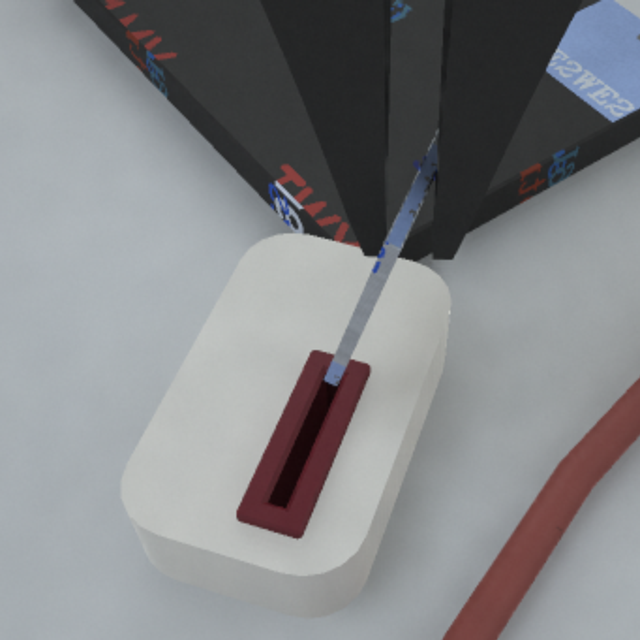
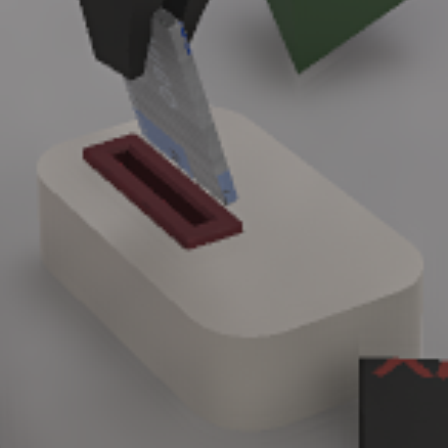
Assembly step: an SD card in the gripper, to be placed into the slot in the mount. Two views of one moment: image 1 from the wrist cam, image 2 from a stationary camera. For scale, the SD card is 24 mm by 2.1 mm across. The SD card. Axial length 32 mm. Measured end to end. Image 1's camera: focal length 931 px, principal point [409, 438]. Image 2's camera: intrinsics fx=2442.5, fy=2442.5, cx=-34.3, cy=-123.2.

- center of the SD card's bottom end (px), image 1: [358, 322]
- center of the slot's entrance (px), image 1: [306, 434]
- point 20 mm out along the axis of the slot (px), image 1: [298, 353]
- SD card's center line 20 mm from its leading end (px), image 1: [396, 238]
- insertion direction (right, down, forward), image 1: [-0.04, 0.54, 0.84]
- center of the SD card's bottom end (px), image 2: [189, 166]
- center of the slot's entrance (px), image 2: [160, 183]
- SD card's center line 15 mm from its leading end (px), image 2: [162, 86]
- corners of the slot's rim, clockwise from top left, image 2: [111, 151], [127, 146], [211, 217], [194, 223]
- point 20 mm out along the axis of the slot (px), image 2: [157, 68]
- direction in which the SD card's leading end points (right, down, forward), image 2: [0.30, 0.82, 0.49]
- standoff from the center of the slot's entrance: 11.3 mm
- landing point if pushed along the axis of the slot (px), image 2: [190, 233]
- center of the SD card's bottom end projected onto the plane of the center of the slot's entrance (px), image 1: [359, 368]

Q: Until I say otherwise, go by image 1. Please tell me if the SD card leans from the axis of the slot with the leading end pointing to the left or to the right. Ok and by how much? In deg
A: left, 14 deg

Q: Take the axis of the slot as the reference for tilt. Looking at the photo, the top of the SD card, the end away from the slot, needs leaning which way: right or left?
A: left

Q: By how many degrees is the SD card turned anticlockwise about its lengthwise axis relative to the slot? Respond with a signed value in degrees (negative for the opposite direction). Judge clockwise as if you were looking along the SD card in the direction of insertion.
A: -1

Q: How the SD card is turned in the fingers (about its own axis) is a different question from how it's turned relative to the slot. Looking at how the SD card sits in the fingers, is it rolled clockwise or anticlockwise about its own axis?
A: clockwise

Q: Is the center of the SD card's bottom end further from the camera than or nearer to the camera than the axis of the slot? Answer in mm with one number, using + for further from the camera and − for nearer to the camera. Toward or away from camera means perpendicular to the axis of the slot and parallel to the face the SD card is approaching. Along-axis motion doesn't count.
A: 12.0

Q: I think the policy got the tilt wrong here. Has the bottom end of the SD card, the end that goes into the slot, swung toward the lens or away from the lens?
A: away

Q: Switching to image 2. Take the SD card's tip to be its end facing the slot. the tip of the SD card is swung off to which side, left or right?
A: right

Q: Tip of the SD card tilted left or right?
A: Right

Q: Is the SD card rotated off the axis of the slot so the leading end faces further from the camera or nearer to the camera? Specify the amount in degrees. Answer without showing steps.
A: further, 8 deg
